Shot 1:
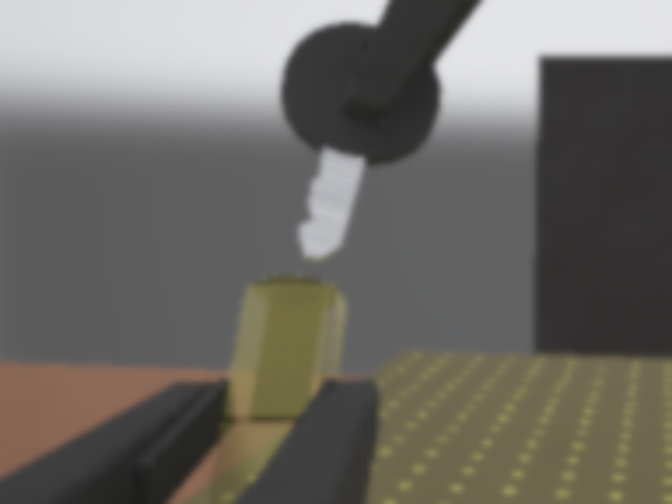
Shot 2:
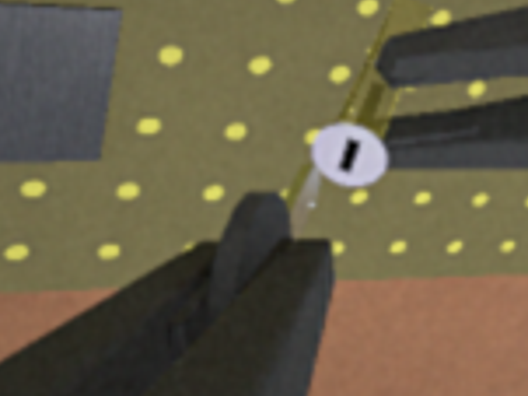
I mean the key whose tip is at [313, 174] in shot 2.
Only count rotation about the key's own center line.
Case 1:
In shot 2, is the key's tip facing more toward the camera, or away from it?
Away
